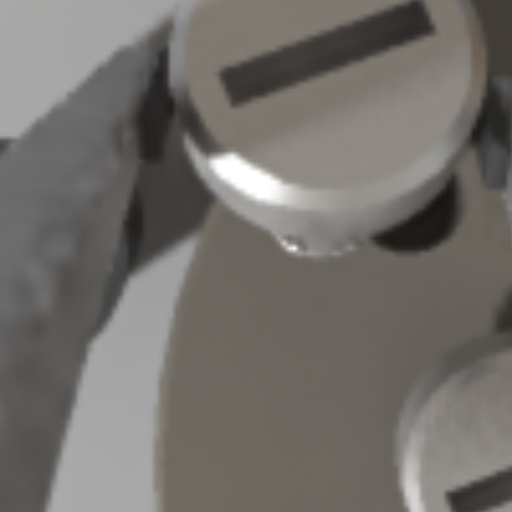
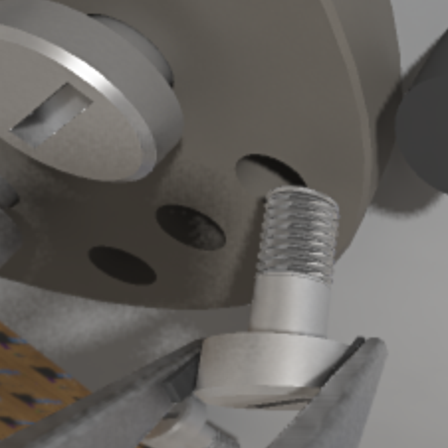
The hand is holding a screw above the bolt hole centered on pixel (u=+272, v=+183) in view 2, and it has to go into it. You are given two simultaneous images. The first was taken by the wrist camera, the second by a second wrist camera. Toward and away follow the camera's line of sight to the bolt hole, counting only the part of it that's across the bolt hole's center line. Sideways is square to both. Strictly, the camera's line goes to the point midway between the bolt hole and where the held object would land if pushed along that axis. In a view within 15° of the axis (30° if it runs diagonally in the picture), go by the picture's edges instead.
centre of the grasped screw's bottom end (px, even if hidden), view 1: (321, 201)

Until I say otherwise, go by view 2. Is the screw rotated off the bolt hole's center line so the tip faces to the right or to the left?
left
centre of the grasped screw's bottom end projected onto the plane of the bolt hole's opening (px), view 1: (319, 193)
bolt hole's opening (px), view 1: (407, 192)
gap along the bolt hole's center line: 9.3 mm

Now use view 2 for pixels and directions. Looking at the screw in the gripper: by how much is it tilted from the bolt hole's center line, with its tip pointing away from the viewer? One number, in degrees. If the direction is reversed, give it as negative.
-15

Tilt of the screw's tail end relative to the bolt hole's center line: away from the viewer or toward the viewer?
away
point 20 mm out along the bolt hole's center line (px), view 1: (423, 209)
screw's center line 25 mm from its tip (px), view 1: (324, 138)
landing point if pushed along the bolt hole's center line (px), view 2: (317, 179)
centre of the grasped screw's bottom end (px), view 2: (304, 201)

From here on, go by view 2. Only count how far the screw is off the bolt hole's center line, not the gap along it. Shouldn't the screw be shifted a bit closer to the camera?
No

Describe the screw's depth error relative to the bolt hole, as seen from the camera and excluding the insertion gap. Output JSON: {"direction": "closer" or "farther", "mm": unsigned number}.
{"direction": "closer", "mm": 9.4}
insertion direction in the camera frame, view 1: [-0.03, -0.04, 1.00]
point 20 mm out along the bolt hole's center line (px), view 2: (239, 234)
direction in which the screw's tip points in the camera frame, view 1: [-0.01, 0.35, 0.94]

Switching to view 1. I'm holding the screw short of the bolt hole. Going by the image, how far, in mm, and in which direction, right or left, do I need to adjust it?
12.2 mm, right

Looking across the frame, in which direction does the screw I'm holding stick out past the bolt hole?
To the left.
